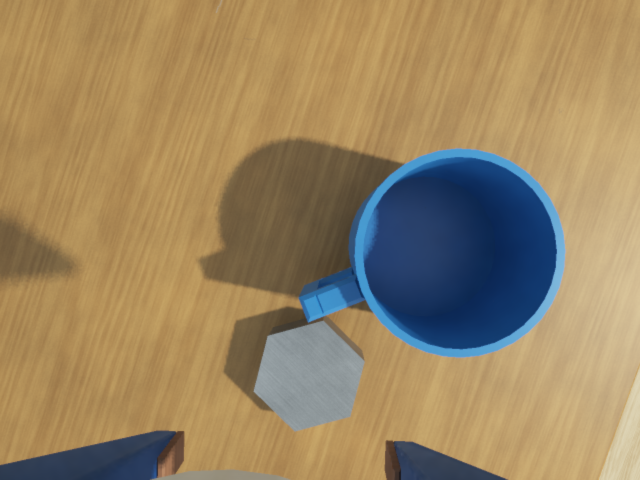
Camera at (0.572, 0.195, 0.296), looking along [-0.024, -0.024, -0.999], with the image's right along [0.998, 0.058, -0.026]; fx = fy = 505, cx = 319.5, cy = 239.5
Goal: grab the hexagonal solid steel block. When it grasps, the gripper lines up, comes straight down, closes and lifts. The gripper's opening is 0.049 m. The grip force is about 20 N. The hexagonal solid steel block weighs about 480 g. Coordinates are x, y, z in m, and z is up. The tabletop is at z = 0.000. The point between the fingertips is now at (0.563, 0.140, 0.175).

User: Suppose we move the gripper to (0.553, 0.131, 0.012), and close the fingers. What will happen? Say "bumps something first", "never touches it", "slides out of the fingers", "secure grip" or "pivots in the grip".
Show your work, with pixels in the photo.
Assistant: Open fingertips: (249, 337) and (335, 341)
Their height above the table: 0.012 m
Way in: a finger hits the hexagonal solid steel block at (335, 352).
Answer: bumps something first
